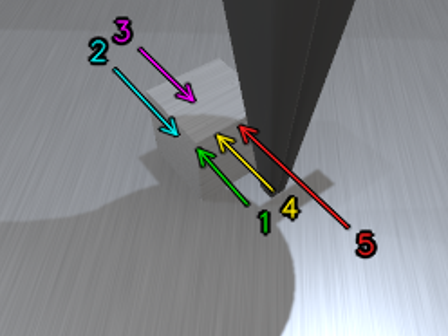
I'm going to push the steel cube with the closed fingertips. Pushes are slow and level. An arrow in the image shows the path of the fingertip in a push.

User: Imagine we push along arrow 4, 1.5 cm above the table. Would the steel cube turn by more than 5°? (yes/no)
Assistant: no
